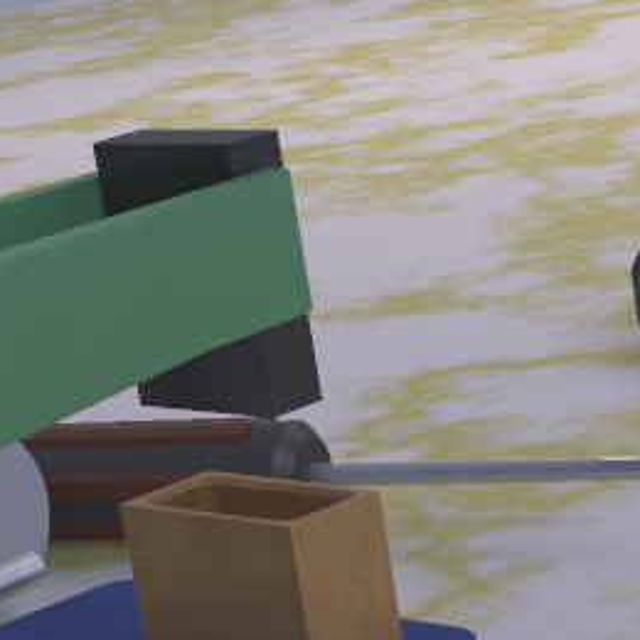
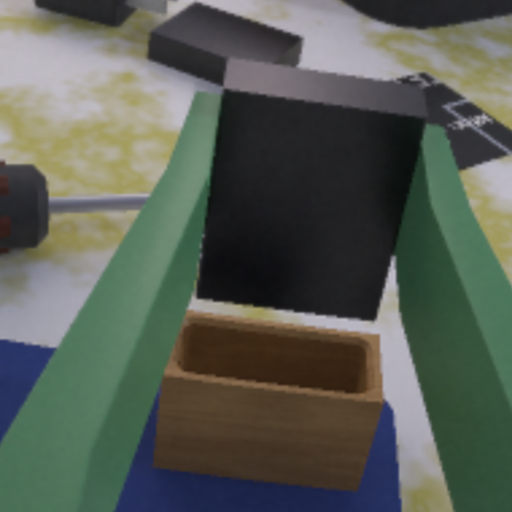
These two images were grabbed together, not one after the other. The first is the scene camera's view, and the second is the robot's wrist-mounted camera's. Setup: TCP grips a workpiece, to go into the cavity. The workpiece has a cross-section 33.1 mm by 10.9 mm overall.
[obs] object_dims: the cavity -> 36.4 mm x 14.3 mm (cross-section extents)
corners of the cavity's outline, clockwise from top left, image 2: [184, 318], [367, 341], [369, 391], [177, 367]
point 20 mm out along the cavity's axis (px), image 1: [225, 378]
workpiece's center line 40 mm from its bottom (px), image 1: [186, 156]
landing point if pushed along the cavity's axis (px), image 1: [246, 497]
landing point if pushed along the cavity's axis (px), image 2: [274, 354]
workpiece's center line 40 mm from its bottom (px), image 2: [323, 104]
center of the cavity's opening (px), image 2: [275, 354]
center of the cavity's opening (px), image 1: [246, 497]
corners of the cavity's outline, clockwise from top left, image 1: [141, 501], [206, 476], [355, 493], [290, 520]
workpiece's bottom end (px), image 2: [286, 291]
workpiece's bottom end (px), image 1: [230, 402]
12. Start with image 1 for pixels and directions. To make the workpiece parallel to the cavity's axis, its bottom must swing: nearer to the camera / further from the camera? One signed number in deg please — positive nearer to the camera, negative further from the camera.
0
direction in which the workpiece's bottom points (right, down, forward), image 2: [-0.16, 0.87, 0.47]
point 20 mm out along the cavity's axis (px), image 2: [290, 275]
